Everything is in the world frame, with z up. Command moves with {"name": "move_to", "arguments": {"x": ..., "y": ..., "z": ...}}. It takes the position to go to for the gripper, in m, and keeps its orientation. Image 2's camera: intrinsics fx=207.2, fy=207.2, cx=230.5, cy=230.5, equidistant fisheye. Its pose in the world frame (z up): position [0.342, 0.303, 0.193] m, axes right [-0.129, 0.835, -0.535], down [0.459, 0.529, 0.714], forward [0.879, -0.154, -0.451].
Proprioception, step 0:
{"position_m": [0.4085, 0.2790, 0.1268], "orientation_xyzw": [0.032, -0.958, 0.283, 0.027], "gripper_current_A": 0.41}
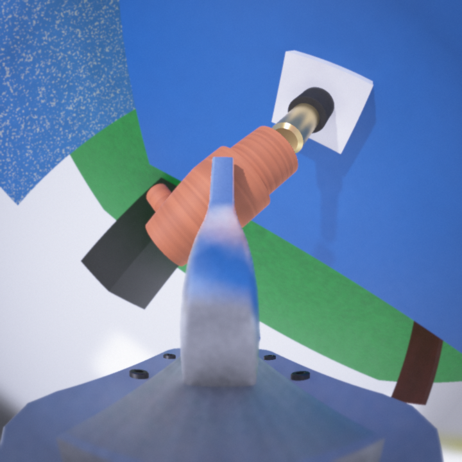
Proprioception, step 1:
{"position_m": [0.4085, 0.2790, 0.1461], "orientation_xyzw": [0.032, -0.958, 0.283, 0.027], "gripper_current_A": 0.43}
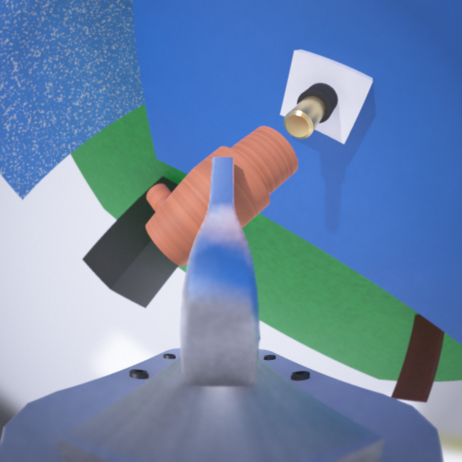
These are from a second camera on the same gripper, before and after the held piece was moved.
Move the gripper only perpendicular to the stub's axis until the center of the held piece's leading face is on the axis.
{"name": "move_to", "arguments": {"x": 0.4084, "y": 0.2790, "z": 0.1461}}
